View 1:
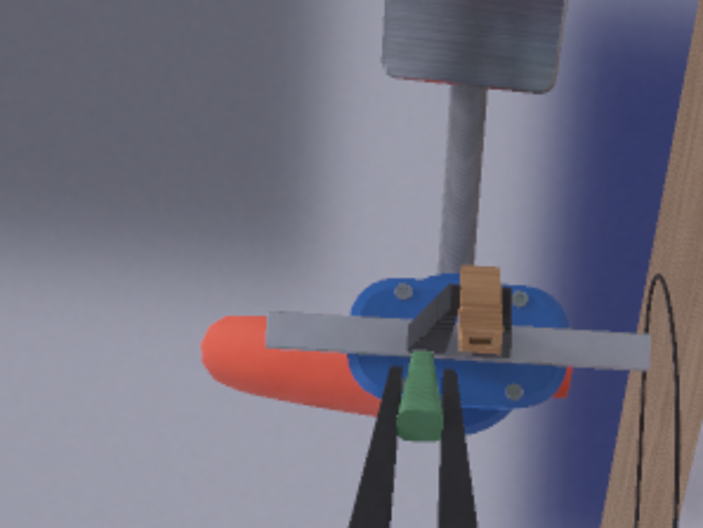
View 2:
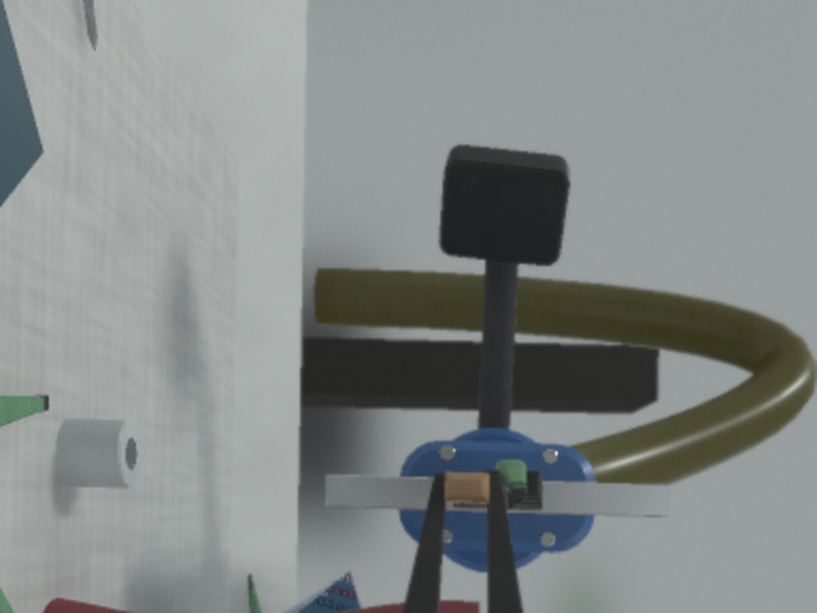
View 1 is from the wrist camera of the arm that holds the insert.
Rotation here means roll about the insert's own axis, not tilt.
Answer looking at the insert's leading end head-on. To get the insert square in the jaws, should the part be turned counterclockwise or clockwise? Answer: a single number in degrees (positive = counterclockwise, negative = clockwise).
-0.4

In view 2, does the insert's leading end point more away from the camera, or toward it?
toward
